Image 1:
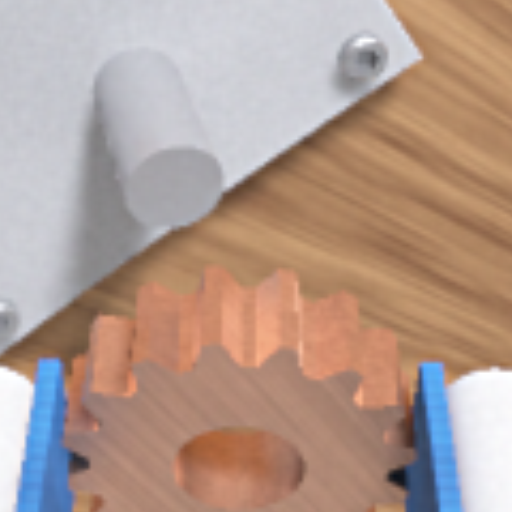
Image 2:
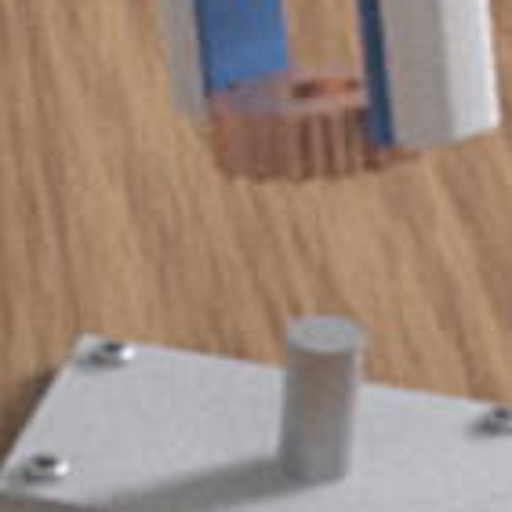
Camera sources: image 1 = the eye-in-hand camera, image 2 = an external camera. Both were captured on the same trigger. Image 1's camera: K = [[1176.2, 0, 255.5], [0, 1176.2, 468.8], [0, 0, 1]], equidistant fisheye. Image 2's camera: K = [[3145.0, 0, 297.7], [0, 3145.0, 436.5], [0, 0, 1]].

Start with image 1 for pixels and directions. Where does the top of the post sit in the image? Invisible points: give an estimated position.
[174, 188]
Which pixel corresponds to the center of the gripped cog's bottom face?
[239, 392]
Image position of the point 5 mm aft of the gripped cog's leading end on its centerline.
[239, 439]
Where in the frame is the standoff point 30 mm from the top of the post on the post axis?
[258, 415]
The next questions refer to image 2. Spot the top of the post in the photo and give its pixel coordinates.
[326, 333]
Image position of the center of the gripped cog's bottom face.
[328, 153]
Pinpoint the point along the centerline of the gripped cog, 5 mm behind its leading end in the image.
[323, 112]
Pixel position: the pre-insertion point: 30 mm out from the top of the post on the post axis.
[345, 113]
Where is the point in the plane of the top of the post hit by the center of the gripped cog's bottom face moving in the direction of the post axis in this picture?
[312, 337]
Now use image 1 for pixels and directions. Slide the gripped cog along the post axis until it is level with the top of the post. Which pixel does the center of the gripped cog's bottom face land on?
[172, 207]
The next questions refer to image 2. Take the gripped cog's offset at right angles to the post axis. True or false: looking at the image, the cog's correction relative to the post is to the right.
True
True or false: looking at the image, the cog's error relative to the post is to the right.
False
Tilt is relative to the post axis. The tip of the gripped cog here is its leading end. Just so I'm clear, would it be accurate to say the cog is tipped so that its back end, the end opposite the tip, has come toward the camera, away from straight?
No
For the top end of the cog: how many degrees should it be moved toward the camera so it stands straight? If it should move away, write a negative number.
+10.1°
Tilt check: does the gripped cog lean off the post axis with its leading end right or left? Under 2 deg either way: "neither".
right
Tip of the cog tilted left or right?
Right
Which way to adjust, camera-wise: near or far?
Far.
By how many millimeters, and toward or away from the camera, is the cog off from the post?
1 mm toward the camera.
